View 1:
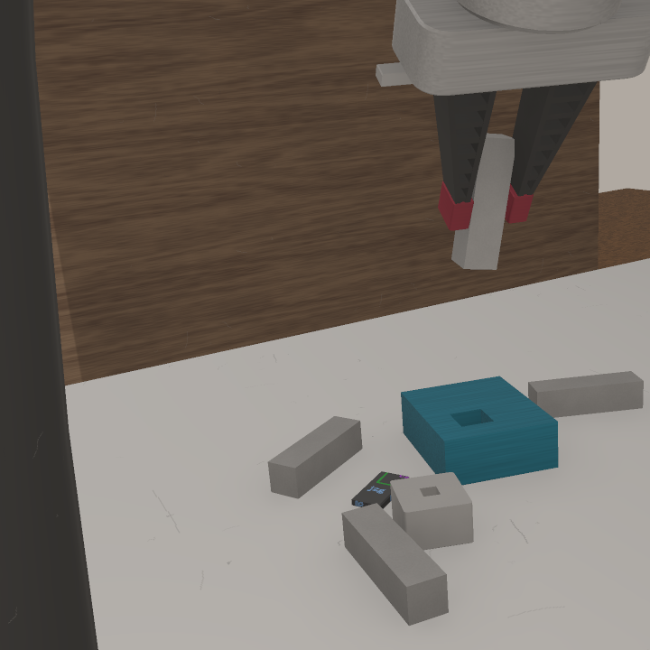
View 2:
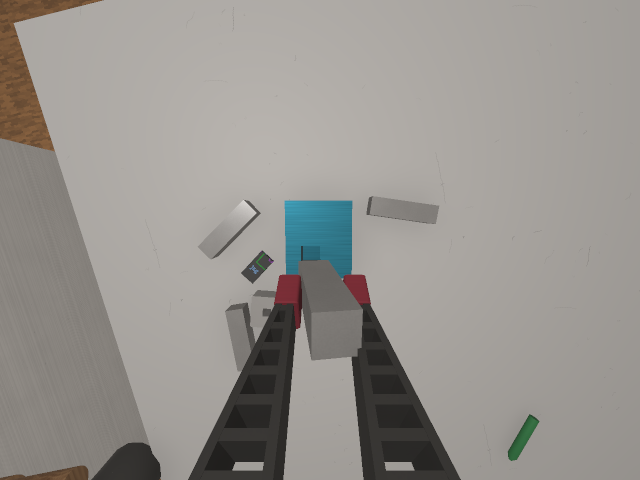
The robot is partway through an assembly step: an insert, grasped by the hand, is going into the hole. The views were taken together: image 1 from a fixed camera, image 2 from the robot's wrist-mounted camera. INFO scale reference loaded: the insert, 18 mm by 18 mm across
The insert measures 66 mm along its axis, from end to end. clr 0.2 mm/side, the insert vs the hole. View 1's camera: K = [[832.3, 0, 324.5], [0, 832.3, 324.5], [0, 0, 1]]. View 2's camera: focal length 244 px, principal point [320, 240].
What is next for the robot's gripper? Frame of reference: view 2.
Tilt the insert's back end 9° to the left and 5° toward the top of the picture, pivoting on its tip. Move the insert 0.50 cm to the left and 0.18 cm toward the bottom of the picture. Then guide it straight in.
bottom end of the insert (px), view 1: [473, 264]
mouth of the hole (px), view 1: [471, 417]
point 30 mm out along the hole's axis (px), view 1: [469, 366]
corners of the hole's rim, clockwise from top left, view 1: [449, 414], [480, 408], [494, 421], [461, 426]
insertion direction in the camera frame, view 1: [0.08, 0.95, 0.29]
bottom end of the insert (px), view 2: [313, 274]
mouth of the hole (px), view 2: [310, 255]
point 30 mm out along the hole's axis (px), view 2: [309, 261]
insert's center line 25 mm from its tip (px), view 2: [319, 290]
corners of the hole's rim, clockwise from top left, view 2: [300, 245], [320, 245], [320, 264], [301, 264]
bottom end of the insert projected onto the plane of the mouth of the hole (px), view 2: [315, 253]
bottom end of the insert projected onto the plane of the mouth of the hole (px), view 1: [478, 415]
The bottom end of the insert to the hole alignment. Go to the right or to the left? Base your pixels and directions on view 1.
left
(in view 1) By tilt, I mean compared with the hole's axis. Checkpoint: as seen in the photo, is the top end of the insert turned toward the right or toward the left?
right
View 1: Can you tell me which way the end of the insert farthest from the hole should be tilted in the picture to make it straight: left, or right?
Left
